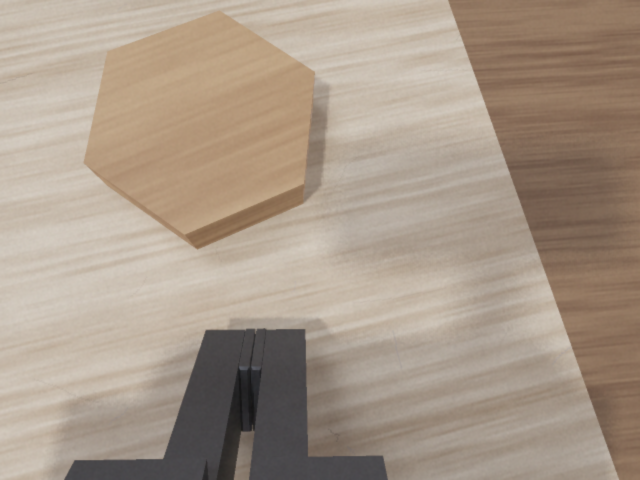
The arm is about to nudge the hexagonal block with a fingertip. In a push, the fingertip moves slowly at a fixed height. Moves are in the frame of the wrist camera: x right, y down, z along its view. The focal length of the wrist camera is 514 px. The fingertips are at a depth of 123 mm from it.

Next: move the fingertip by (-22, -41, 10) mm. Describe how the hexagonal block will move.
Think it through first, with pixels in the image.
The push goes from (257, 357) to (178, 189).
In the image, it goes mostly up.
The center of mass is at (208, 129).
The push's line passes left of the center of mass.
Pushing up, left of the center of mass, turns it clockwise.
Answer: It slides, and turns clockwise by about 25° (seen from above).

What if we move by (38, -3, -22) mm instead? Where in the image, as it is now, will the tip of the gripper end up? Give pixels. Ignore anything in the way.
(435, 365)

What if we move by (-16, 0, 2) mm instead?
(193, 356)

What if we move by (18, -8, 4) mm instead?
(333, 323)
